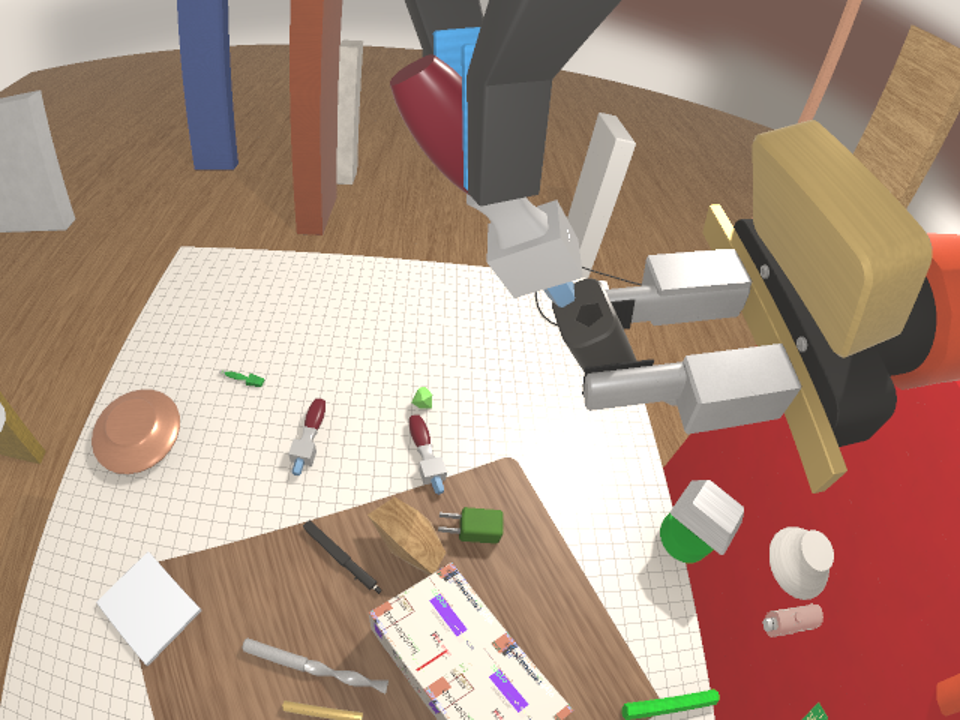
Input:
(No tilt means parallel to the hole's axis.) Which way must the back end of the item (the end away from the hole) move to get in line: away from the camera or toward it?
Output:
Toward it
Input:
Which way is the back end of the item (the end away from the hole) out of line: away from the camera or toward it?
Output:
Away from the camera
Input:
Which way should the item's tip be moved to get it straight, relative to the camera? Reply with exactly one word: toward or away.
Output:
away
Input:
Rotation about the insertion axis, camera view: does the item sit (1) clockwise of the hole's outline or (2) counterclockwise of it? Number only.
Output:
1
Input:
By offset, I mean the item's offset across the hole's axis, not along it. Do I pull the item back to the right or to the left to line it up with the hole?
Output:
right
